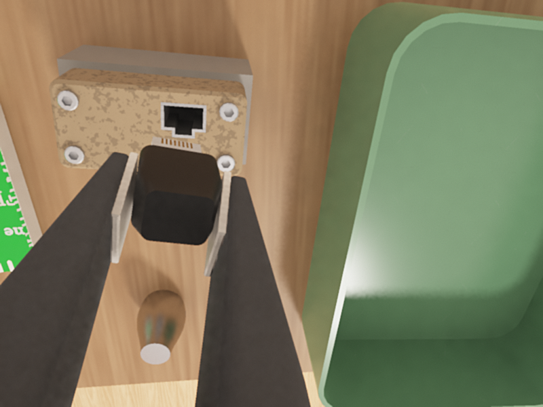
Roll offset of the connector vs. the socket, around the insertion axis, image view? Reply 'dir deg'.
cw 9.2
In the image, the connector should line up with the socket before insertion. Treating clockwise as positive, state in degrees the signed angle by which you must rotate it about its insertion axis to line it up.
-9.2°
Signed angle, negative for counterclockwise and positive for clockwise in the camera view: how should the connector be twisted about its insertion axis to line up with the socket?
-9.2°
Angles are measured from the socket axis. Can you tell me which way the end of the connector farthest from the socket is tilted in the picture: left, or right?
Right
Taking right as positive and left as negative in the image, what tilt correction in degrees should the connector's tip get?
6.3°
